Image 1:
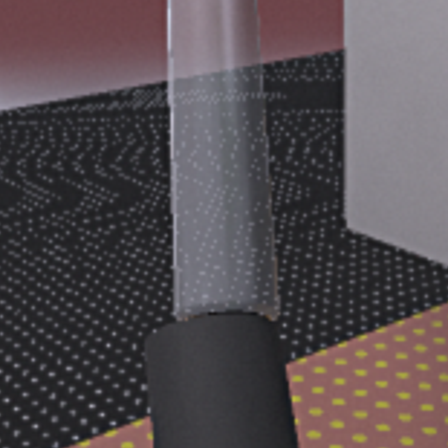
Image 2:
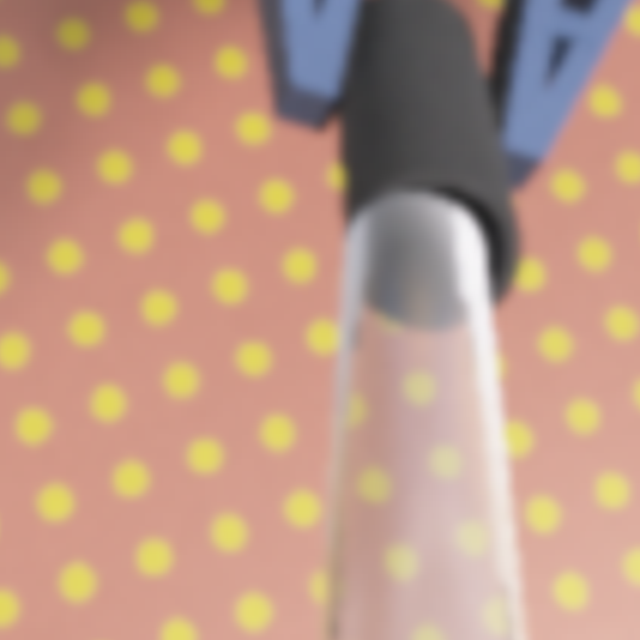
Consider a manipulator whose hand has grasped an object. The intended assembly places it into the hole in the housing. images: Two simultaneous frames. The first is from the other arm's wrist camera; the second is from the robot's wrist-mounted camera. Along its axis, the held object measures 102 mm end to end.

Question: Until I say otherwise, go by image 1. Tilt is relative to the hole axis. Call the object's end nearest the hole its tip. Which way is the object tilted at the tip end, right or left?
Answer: Left
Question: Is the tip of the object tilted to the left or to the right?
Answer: The tip is tilted to the left.
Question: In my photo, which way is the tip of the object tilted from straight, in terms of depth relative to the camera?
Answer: Away from the camera
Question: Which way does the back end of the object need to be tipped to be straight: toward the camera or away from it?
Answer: The back end needs to be tipped away from the camera.
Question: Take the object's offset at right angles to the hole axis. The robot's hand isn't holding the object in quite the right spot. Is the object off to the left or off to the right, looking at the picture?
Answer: It's off to the right.
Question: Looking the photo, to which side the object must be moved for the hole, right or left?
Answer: Left
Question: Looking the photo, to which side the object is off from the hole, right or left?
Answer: Right
